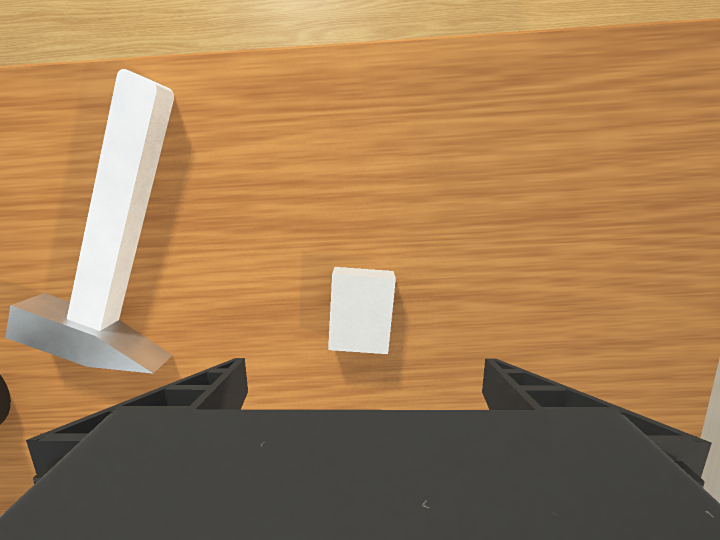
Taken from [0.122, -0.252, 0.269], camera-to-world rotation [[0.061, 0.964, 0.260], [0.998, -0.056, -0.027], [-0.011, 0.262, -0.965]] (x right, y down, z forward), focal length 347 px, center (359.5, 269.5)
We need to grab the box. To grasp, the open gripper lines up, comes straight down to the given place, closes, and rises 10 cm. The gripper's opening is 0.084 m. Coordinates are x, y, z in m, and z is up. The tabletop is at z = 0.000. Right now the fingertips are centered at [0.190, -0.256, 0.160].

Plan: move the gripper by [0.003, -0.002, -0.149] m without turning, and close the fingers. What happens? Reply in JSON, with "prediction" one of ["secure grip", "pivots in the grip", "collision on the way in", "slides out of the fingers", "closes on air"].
{"prediction": "secure grip"}

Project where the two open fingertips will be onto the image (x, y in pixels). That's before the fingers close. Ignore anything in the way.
[307, 272] and [415, 272]

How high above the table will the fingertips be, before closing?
0.010 m
